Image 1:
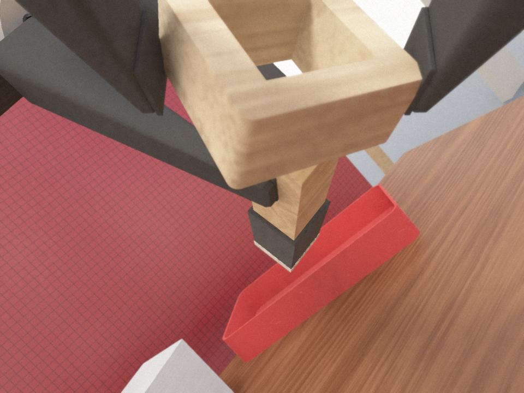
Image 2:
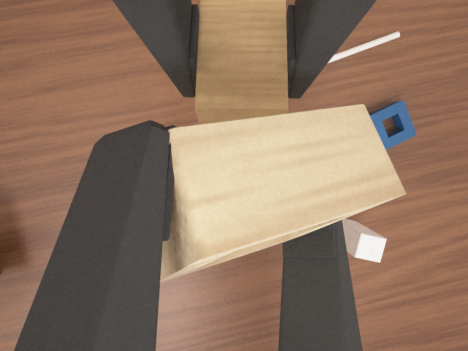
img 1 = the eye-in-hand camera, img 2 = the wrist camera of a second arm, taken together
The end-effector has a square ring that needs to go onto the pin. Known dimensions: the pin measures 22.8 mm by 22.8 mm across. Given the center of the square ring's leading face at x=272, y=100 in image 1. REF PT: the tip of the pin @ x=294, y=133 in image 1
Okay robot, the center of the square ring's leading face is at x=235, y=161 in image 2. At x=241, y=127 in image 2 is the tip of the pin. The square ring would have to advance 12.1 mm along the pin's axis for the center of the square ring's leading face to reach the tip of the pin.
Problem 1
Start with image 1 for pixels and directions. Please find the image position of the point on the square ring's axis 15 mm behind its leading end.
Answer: x=285, y=53
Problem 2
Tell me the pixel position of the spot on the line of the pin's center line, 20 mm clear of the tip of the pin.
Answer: x=297, y=93
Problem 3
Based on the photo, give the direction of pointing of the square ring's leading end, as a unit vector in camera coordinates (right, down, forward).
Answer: [-0.18, 0.57, 0.80]
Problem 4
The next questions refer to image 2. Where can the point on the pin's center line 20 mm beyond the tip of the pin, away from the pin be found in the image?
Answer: x=240, y=198
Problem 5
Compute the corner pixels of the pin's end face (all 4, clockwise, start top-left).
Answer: x=194, y=108, x=288, y=109, x=278, y=142, x=203, y=141
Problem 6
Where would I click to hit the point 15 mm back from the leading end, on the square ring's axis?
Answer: x=255, y=218
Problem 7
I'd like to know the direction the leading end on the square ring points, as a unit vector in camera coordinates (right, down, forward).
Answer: [-0.32, -0.92, 0.24]
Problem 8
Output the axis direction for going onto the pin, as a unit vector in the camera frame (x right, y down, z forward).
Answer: [0.02, -0.97, 0.26]
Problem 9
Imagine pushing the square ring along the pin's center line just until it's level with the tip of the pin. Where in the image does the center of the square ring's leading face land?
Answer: x=236, y=116
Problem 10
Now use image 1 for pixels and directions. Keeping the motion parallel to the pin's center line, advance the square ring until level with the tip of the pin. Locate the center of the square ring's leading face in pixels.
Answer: x=273, y=124
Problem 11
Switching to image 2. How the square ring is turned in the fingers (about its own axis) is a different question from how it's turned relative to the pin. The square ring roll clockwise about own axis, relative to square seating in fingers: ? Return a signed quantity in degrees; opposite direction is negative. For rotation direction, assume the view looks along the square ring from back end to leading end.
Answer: -30
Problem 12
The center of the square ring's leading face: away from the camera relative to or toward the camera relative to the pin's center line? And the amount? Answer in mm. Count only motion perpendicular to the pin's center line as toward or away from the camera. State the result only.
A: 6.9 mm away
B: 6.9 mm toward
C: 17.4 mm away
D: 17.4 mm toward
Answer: B
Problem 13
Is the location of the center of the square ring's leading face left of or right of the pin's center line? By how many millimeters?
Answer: Left, 1.3 mm
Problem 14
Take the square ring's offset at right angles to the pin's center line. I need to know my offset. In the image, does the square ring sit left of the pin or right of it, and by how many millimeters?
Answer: Left of it, 1.3 mm
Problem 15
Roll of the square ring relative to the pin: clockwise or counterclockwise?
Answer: Clockwise
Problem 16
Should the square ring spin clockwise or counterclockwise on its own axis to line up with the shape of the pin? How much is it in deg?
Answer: Counterclockwise, 24°
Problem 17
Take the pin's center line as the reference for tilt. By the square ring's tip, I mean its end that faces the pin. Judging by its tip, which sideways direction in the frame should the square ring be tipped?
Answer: Right
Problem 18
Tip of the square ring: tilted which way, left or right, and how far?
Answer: 20° to the left
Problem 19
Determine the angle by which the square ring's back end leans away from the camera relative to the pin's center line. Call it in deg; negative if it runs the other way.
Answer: 0
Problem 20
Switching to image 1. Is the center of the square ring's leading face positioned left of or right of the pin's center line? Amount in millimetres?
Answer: Left, 6.3 mm
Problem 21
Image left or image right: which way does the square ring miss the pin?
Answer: Image left
